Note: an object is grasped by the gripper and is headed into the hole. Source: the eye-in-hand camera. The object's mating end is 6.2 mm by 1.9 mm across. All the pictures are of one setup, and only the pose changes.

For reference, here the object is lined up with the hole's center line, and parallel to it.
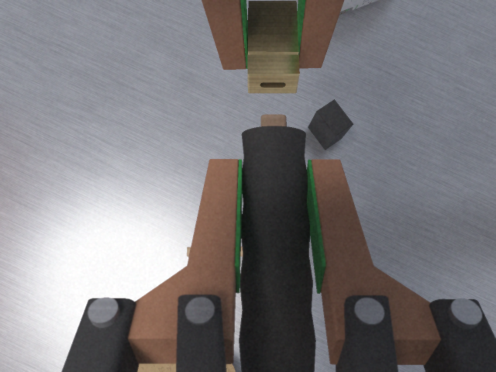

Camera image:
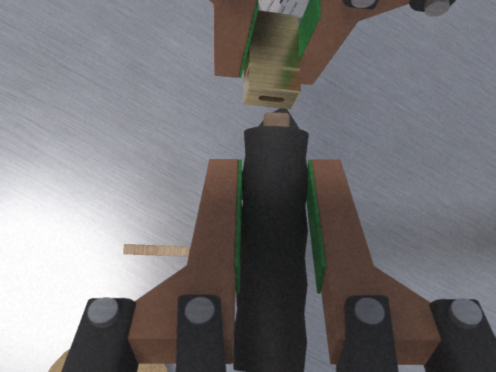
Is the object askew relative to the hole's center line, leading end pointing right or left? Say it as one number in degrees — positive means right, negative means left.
3

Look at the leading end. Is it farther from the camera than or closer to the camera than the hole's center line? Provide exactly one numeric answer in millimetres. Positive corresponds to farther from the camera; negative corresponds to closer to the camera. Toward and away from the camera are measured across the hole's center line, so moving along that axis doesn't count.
-1

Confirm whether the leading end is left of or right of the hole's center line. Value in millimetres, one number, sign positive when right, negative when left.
1

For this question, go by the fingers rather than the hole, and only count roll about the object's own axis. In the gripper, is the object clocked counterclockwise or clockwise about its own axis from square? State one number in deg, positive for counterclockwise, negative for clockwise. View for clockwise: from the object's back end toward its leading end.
0

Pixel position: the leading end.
[276, 114]

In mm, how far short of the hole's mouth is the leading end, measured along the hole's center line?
5 mm

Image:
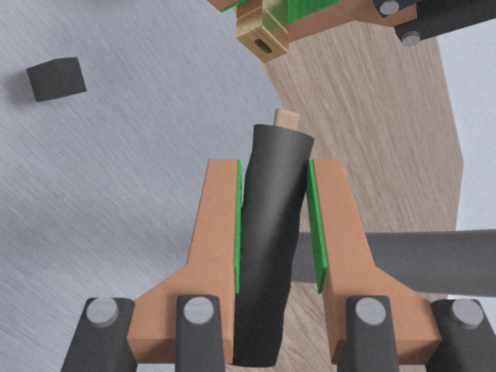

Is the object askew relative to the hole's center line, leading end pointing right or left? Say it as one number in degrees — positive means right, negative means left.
11

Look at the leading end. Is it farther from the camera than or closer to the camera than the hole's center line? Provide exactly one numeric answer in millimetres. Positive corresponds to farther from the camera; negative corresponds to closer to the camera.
-4

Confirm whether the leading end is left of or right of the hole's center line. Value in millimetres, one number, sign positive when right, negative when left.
6

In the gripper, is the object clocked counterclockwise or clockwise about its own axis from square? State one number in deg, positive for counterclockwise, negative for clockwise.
-22

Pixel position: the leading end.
[288, 111]

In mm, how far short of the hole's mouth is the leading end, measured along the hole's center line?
22 mm

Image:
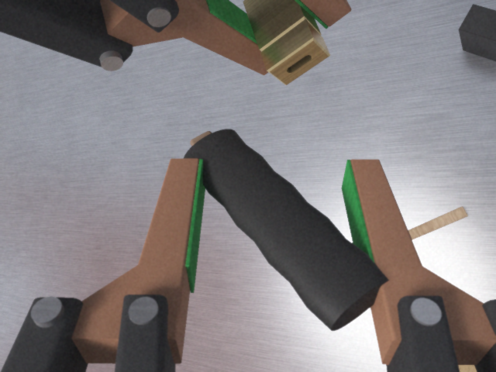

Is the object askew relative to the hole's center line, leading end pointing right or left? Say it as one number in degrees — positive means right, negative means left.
-23

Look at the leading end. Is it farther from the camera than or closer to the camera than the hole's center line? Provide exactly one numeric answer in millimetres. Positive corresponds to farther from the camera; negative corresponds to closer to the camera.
12

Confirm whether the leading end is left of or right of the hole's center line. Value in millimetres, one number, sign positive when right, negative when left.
-27

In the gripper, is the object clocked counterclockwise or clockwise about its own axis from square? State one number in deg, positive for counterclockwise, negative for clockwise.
9

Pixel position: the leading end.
[200, 137]

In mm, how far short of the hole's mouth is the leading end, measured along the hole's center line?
3 mm

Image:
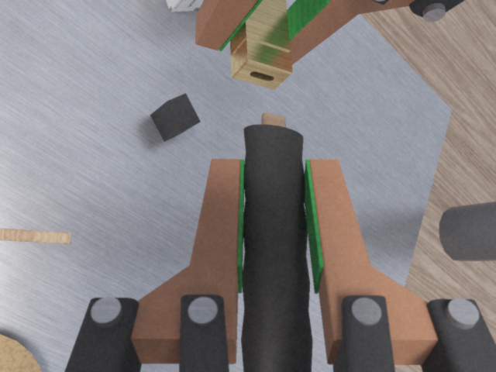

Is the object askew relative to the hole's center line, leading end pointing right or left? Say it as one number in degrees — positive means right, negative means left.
3

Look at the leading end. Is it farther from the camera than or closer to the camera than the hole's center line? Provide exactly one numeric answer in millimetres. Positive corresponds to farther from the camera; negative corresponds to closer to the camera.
3

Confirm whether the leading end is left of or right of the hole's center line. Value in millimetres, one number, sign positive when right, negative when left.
2

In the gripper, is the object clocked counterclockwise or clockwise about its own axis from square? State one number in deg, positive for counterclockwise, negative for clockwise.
-23

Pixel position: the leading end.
[273, 116]

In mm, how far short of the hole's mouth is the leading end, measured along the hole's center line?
10 mm

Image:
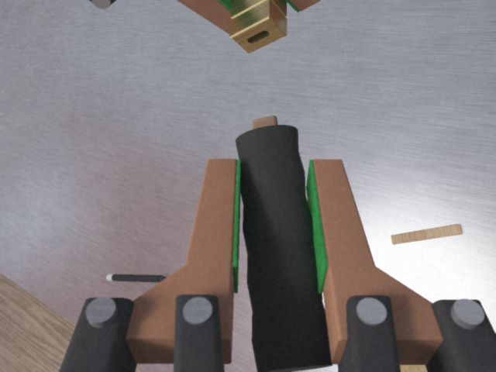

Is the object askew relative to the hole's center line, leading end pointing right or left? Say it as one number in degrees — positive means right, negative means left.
-6

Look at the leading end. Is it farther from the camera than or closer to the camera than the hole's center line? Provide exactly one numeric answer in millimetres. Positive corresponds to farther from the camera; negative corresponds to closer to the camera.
3

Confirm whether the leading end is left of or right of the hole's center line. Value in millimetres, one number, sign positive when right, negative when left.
2

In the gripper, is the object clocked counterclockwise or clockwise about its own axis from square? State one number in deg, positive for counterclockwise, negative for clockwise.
13

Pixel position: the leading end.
[264, 119]

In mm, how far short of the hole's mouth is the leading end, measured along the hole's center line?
23 mm

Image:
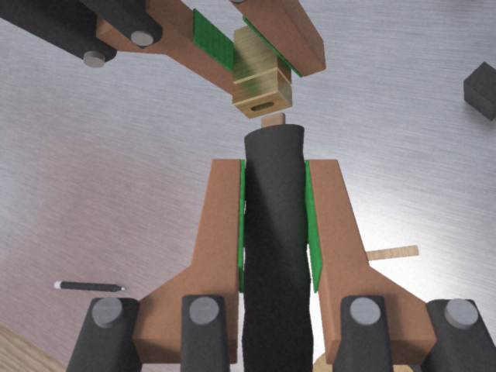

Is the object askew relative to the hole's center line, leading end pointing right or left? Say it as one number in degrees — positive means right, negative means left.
0

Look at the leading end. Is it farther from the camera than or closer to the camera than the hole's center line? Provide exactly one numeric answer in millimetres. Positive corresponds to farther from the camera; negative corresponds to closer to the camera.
-1

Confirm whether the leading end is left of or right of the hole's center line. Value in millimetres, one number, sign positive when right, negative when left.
3

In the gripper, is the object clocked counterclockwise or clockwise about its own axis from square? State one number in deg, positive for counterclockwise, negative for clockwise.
27

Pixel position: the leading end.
[273, 116]

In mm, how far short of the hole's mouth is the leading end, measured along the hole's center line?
4 mm
